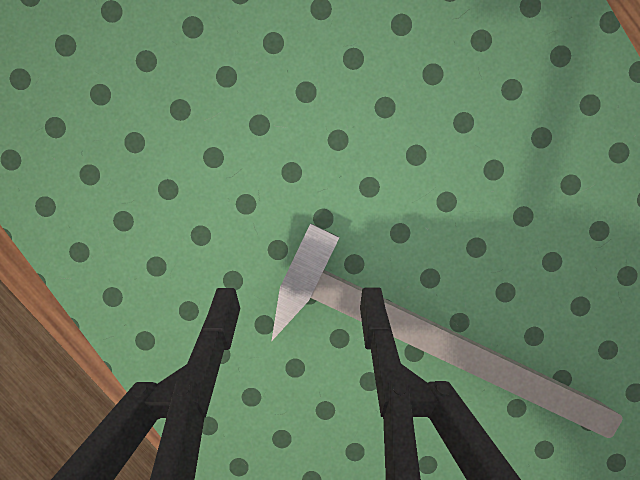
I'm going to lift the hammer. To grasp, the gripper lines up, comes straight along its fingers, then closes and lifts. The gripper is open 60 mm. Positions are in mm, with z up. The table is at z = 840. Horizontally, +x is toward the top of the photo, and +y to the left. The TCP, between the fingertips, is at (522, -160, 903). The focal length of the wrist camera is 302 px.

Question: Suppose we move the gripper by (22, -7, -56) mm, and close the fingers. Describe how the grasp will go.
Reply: It's held firmly, and lifts cleanly.
